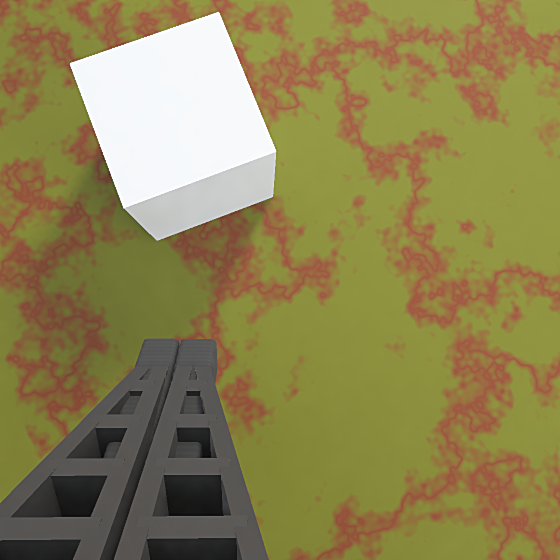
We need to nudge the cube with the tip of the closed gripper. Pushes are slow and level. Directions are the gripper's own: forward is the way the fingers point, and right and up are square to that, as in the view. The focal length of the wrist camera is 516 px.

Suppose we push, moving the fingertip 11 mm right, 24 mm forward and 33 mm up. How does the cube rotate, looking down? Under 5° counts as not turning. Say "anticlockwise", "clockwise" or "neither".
anticlockwise

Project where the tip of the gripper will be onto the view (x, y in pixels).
(241, 147)

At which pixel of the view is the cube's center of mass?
(184, 138)

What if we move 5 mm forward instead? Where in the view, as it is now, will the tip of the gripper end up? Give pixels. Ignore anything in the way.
(185, 337)

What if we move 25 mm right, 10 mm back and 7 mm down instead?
(312, 415)
